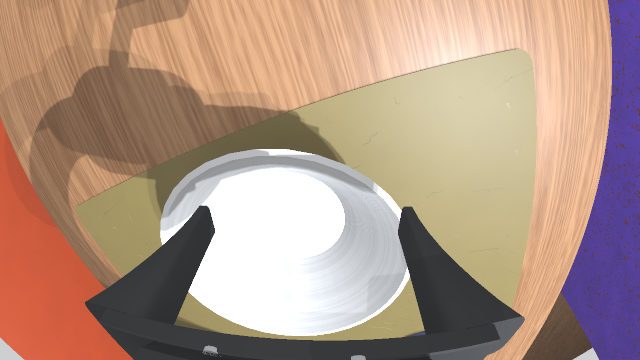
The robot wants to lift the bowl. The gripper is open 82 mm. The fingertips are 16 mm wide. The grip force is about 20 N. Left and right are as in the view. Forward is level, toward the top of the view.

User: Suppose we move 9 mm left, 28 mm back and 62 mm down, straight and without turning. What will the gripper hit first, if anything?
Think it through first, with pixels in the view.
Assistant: Path of the gripper's tip: (303, 221) to (297, 196)
Height above the table: 75 mm to 13 mm
After 22 mm, a finger hits the bowl at (391, 201).
Answer: The bowl
